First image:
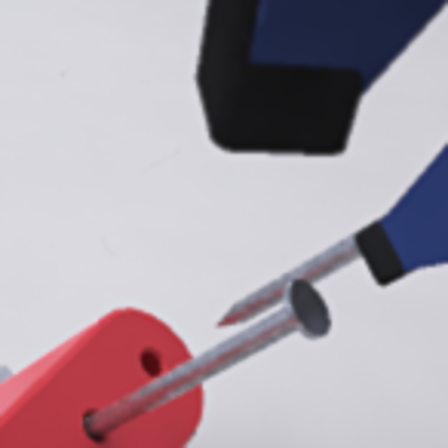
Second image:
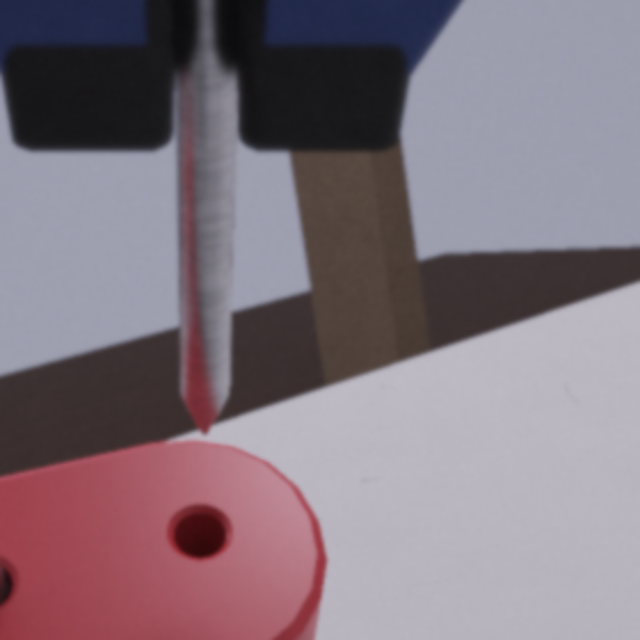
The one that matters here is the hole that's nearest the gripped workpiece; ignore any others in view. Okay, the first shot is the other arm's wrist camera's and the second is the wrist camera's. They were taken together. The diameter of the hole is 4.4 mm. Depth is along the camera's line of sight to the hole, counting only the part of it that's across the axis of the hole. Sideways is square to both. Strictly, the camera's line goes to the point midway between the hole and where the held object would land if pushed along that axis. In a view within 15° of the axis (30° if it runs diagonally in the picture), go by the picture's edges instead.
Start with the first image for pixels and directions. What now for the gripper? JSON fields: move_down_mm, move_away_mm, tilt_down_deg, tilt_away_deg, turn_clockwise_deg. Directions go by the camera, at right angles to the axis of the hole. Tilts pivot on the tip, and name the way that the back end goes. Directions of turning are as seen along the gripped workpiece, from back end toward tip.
{"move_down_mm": 0.0, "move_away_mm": -0.4, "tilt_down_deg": 0, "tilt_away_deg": 0, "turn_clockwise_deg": 0}
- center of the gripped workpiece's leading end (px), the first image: [216, 326]
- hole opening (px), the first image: [153, 363]
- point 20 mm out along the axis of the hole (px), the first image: [247, 308]
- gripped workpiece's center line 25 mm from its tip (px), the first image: [349, 249]
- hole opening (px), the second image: [199, 531]
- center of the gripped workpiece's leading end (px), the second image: [204, 432]
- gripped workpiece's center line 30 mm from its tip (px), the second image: [205, 85]
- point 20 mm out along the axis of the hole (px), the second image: [198, 376]
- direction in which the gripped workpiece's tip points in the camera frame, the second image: [0.00, 0.61, 0.79]
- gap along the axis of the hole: 13.6 mm
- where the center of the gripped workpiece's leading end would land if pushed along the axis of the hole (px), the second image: [204, 531]
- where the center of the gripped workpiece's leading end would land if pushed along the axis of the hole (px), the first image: [155, 362]
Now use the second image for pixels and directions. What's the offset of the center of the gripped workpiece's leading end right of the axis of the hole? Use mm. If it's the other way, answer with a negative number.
+0.4
